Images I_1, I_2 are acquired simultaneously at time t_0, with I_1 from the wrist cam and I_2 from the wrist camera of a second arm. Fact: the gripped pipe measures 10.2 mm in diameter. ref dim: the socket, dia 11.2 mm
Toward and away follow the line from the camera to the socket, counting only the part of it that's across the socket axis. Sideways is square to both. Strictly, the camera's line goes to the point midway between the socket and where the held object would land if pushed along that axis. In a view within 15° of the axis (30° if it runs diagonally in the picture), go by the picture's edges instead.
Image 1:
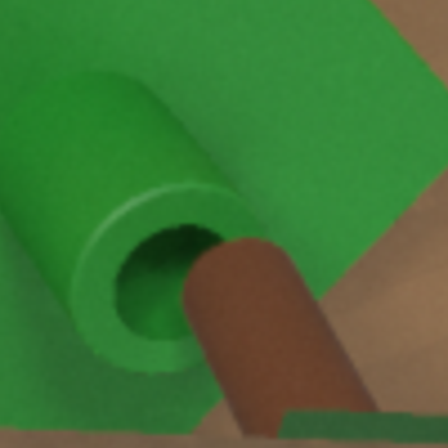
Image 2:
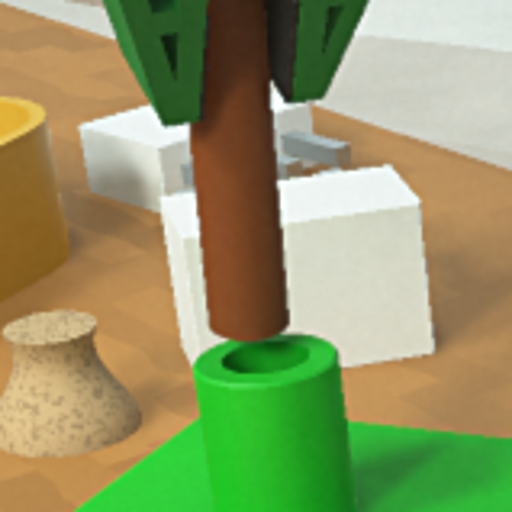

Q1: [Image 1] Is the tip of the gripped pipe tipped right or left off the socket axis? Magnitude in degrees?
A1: right, 6°
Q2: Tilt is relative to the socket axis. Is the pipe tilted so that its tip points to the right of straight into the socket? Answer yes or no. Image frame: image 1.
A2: yes
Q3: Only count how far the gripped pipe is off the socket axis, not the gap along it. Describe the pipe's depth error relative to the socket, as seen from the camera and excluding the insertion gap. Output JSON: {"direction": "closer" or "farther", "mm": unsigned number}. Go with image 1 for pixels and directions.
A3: {"direction": "farther", "mm": 2.3}
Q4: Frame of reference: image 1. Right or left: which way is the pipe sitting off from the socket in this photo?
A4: right
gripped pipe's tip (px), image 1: (240, 291)
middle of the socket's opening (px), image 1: (175, 284)
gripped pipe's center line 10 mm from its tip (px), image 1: (275, 357)
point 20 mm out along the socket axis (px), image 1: (272, 413)
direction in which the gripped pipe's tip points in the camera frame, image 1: [-0.33, -0.64, 0.69]
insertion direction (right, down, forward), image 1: [-0.44, -0.61, 0.66]
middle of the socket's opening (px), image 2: (265, 357)
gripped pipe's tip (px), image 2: (249, 322)
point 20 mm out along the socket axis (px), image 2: (244, 203)
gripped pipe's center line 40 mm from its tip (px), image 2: (221, 14)
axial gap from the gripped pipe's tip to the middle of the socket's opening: 3.2 mm
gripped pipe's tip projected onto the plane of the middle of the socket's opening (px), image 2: (252, 346)
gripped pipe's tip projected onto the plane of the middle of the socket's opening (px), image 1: (225, 272)
